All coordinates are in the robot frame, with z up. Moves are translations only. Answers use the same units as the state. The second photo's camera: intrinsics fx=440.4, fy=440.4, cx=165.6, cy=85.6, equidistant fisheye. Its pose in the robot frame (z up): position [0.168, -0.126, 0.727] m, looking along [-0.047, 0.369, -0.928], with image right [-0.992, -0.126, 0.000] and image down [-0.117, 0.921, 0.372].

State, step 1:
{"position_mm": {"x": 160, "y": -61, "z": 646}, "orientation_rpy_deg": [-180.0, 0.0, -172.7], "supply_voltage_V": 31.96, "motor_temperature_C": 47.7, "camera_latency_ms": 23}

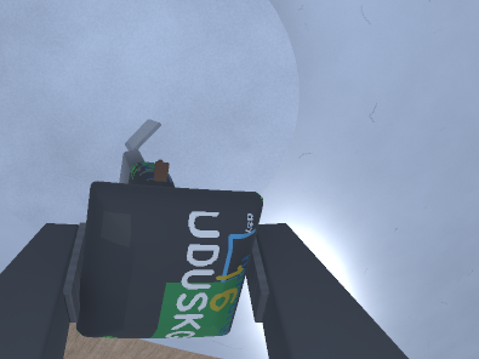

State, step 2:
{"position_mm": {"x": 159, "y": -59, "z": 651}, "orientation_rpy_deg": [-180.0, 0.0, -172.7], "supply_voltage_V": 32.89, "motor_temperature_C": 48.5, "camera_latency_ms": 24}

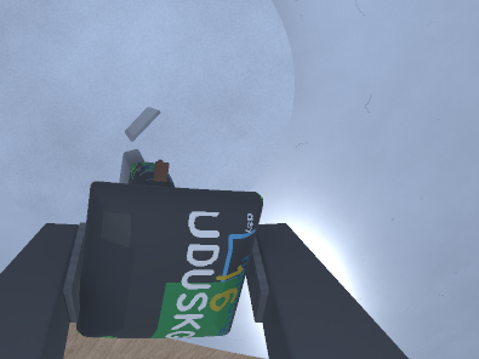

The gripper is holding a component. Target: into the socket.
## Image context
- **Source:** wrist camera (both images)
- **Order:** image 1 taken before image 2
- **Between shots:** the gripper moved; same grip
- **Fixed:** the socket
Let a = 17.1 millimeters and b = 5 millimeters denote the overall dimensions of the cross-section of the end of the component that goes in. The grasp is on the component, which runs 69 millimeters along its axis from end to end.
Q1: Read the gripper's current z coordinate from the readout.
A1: 651 mm
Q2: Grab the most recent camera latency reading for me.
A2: 24 ms
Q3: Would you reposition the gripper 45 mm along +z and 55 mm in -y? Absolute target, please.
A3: {"x": 159, "y": -114, "z": 696}
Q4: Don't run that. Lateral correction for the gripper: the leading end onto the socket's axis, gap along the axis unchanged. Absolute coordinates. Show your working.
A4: Now at {"x": 159, "y": -59, "z": 651}
Move by {"x": -3, "y": -4, "z": 0}
x: 159 - 3 = 156
y: -59 - 4 = -63
z: 651 + 0 = 651
Answer: {"x": 156, "y": -63, "z": 651}
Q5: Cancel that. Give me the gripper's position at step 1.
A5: {"x": 160, "y": -61, "z": 646}
